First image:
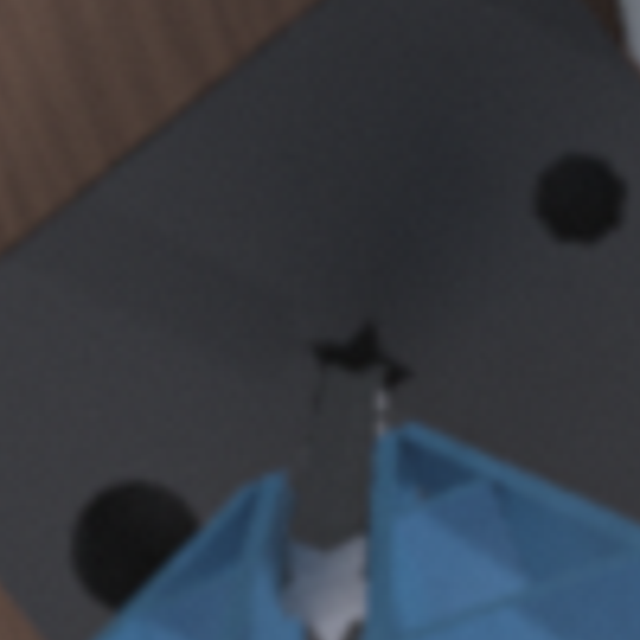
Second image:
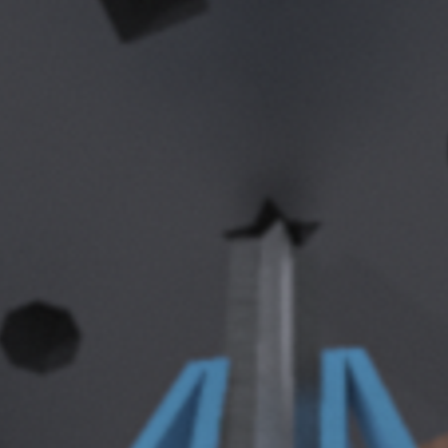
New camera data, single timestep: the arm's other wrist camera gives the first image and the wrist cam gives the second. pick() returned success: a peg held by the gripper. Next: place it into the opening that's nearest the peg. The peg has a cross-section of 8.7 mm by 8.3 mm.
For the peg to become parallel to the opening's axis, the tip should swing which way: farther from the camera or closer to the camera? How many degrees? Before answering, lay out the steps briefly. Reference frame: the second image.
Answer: If it were straight, the peg would be seen about 29° from end-on
It's seen about 29° from end-on
Its rear end leans 29 - 29 = 0°
Answer: 0°
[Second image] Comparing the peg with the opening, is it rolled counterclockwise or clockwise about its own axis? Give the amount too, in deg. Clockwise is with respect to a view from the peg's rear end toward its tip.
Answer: 18° clockwise
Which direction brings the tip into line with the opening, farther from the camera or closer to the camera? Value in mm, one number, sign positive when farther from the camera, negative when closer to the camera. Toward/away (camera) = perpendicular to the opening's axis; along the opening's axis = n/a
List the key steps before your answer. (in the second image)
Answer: The second image: tip at [271, 259], opening at [272, 243]
The first image: tip at [358, 402], opening at [357, 375]
Let g be the gap along the axis, d the offset away from the second image's camera, and s the offset to the right in the second image
s ≈ -0.1 mm
In the second image it looks 1.6 mm out along the axis: 0.48 g + 0.88 d = 1.6
In the first image it looks 2.4 mm out along the axis: 0.24 g - 0.89 d + 0.38 s = 2.4
Solving: g = 5.6 mm, d = -1.2 mm
Answer: +1.2
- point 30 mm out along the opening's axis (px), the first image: [342, 466]
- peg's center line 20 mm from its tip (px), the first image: [348, 467]
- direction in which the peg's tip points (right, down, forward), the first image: [0.06, -0.02, 1.00]
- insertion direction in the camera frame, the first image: [0.06, -0.01, 1.00]
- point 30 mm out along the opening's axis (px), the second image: [269, 422]
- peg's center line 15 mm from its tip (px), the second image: [270, 343]
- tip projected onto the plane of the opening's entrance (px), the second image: [272, 232]
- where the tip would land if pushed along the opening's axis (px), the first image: [361, 387]
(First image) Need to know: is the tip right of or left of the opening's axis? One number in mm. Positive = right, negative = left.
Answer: +0.4
